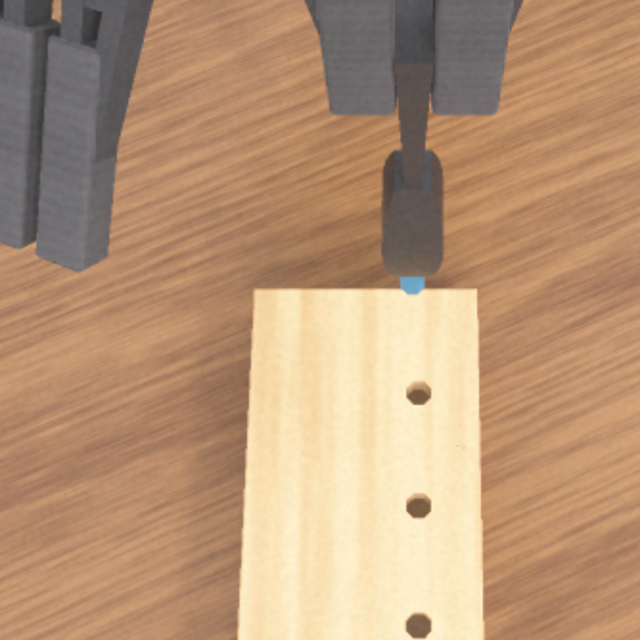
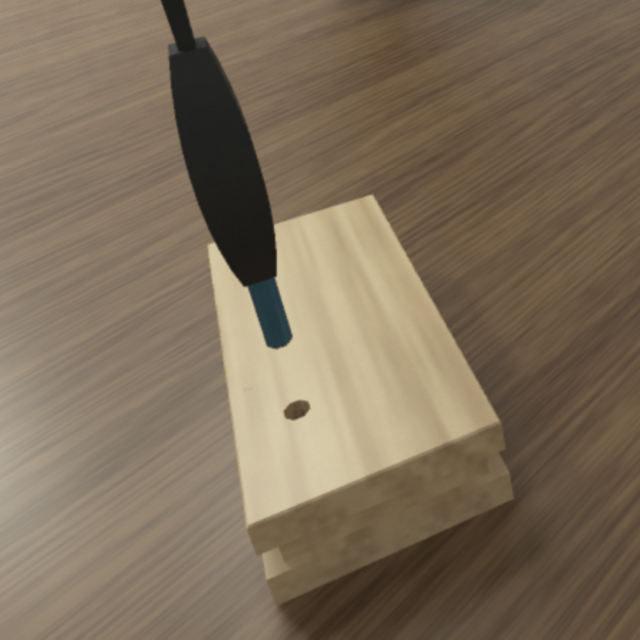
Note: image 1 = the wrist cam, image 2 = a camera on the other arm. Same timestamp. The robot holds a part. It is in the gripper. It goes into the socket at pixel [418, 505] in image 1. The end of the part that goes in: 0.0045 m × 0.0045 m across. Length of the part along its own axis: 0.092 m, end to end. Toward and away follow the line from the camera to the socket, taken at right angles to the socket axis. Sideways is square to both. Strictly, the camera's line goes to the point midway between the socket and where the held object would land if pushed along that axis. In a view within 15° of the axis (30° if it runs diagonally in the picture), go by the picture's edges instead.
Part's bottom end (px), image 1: x=412, y=283
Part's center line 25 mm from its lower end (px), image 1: x=412, y=237
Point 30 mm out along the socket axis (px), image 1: x=419, y=478
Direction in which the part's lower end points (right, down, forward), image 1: [0.00, 0.30, 0.96]
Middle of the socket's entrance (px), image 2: x=279, y=340
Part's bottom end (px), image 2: x=279, y=339
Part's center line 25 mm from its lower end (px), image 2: x=240, y=213
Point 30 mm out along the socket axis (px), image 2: x=245, y=229
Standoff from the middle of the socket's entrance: 28 mm
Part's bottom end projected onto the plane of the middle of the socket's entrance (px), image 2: x=316, y=457
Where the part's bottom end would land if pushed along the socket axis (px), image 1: x=412, y=329

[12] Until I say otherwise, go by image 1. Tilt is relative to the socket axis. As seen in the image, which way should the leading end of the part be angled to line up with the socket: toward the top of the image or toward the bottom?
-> bottom

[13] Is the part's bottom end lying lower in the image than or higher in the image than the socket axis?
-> Higher
